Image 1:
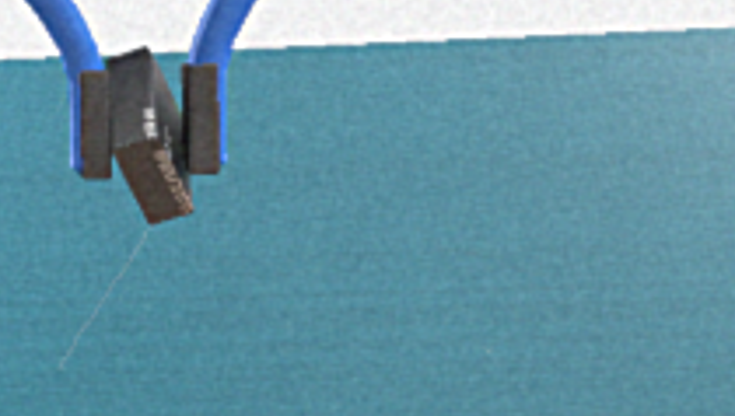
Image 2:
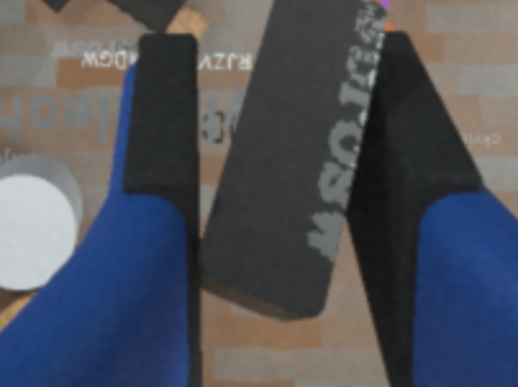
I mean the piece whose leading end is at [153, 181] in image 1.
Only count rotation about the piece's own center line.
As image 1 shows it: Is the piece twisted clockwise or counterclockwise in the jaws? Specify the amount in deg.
20.0° counterclockwise

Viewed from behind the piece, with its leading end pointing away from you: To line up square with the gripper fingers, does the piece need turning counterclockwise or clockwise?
counterclockwise
